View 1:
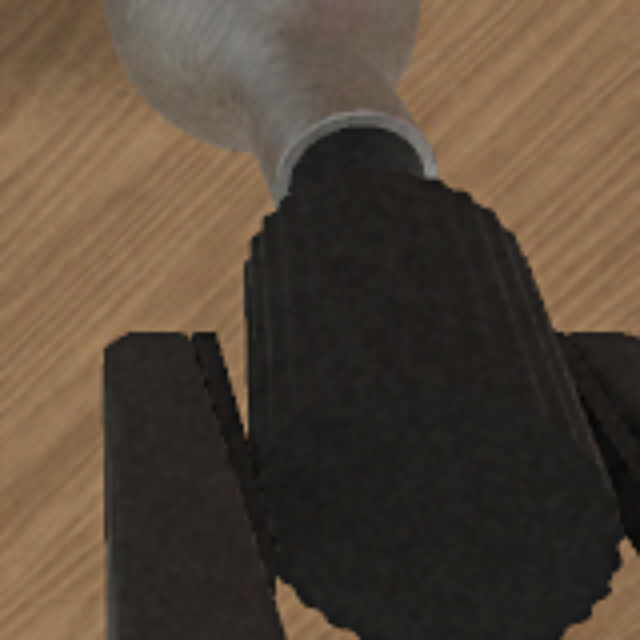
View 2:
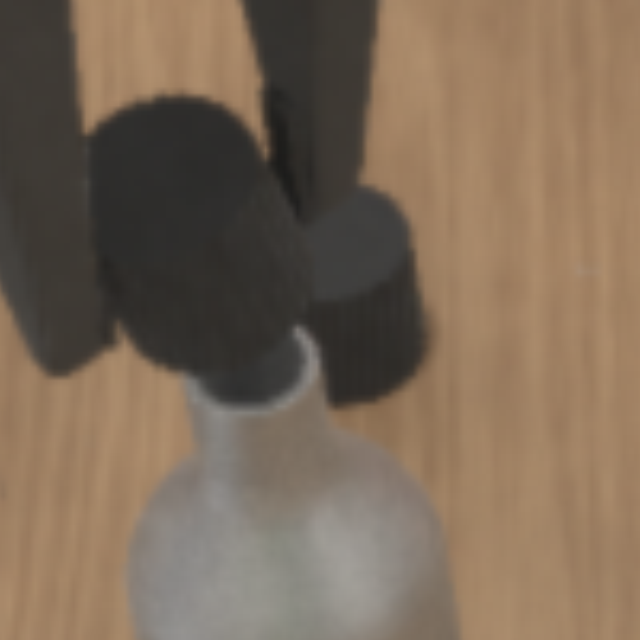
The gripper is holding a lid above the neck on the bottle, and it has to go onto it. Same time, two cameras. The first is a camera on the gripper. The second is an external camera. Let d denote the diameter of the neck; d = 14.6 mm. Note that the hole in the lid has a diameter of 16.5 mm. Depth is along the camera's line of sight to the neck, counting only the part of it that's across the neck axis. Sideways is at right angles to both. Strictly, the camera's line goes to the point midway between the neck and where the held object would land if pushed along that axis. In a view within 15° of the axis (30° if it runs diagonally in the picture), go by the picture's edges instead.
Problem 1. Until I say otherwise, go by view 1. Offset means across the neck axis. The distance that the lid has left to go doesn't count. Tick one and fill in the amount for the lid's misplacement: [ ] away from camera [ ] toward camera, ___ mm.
Toward camera, 1.0 mm
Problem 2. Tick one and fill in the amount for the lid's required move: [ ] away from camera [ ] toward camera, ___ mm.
Away from camera, 1.0 mm
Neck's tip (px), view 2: (249, 364)
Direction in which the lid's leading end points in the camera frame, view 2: [0.19, 0.53, 0.83]
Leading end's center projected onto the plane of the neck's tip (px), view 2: (233, 373)
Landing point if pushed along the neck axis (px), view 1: (333, 184)
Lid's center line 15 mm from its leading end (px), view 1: (416, 450)
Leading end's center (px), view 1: (384, 288)
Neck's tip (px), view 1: (356, 185)
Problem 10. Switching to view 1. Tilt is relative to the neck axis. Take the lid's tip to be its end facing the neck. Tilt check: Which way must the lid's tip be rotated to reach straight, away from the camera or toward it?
The tip must be rotated 6° toward the camera.
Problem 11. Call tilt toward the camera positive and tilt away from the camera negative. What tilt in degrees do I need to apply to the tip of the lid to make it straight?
+6°
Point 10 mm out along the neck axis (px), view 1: (398, 264)
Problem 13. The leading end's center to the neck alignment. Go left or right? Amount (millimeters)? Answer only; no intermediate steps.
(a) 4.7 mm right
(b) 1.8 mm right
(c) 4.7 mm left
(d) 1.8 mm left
b
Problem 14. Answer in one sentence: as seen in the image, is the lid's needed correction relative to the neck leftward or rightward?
Its needed correction is rightward.
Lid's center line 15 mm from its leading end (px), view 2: (173, 208)
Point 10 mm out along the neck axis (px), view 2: (237, 299)
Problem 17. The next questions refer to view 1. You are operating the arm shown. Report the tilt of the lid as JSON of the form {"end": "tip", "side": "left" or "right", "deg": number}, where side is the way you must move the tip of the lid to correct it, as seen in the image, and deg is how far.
{"end": "tip", "side": "left", "deg": 11}
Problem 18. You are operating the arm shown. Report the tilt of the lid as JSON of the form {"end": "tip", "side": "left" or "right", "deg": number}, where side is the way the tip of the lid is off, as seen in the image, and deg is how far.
{"end": "tip", "side": "right", "deg": 11}
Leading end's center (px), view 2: (217, 291)
